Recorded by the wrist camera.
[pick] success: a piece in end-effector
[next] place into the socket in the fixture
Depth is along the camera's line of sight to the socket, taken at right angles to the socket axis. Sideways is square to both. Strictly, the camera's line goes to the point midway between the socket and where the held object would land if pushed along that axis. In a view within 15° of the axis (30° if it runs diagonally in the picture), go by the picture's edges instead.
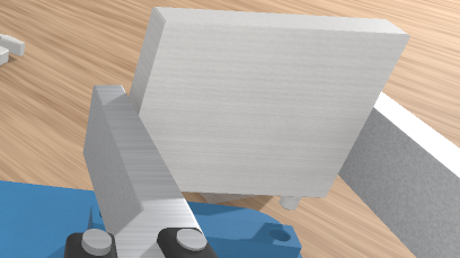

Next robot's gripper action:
Swing the piece's upper end 4 degrees to the left, pivoting on its leading end. Turn it 11 degrees clockwise, as seen from its upper end. Move the piece 2.0 mm to the left and 5.4 mm toward the viewer. Then slide it straight in.
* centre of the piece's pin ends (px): [207, 203]
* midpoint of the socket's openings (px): [192, 224]
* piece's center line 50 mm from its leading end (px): [276, 28]
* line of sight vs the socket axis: 52 degrees
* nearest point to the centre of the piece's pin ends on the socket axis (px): [195, 212]
